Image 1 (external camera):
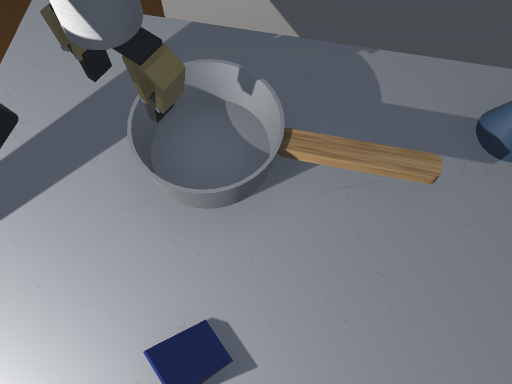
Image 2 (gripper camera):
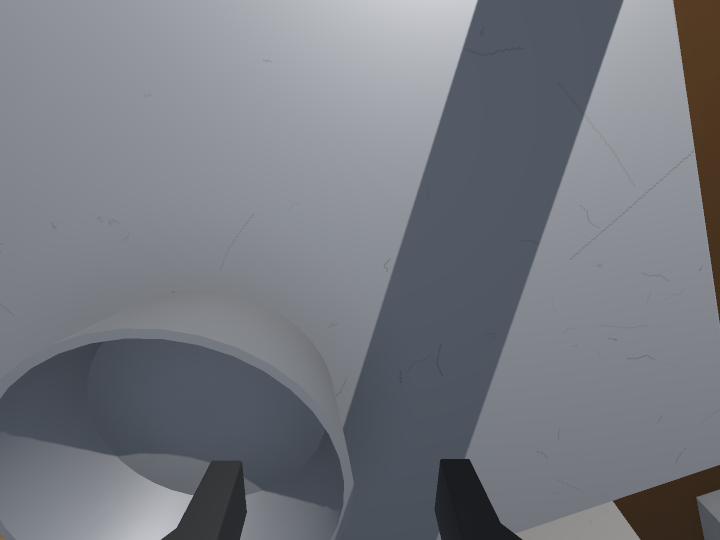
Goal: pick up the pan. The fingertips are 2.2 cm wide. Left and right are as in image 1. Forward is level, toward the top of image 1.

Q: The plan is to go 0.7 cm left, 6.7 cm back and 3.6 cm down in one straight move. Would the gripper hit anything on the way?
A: Yes
